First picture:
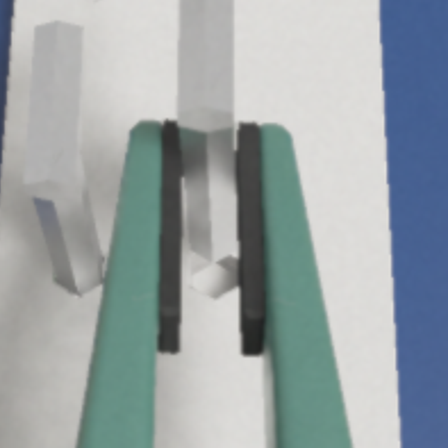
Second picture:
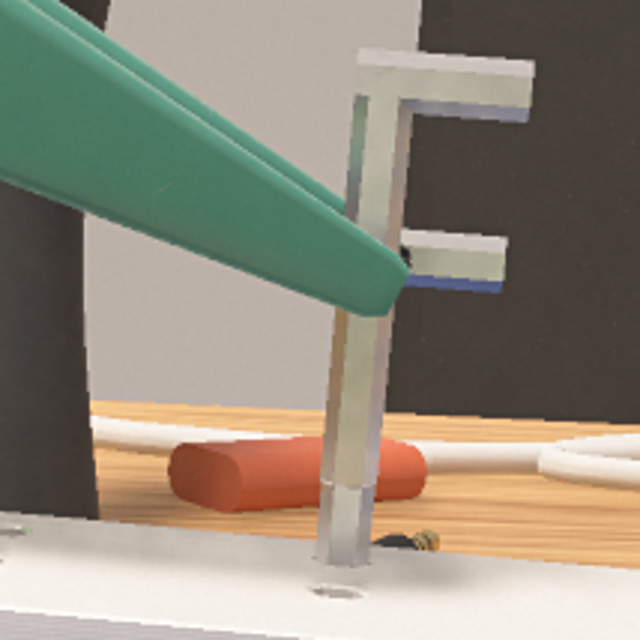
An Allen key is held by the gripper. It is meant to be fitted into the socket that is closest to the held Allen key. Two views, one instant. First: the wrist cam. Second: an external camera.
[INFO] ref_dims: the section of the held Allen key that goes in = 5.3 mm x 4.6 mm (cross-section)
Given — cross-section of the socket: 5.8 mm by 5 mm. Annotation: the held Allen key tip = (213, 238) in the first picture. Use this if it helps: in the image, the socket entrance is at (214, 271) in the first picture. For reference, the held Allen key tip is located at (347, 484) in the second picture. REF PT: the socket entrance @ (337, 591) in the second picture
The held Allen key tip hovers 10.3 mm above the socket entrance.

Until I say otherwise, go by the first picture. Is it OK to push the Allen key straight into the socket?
Yes. It's lined up and straight, so push it straight in.
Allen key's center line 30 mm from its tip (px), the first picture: (207, 121)
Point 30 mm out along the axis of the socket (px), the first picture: (209, 166)
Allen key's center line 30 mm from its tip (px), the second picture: (378, 157)
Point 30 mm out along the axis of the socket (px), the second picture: (367, 272)
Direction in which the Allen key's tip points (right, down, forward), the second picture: [-0.07, 0.97, 0.25]
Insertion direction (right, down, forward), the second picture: [-0.07, 0.97, 0.25]
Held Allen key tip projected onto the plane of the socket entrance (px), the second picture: (337, 591)
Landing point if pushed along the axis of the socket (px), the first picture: (214, 270)
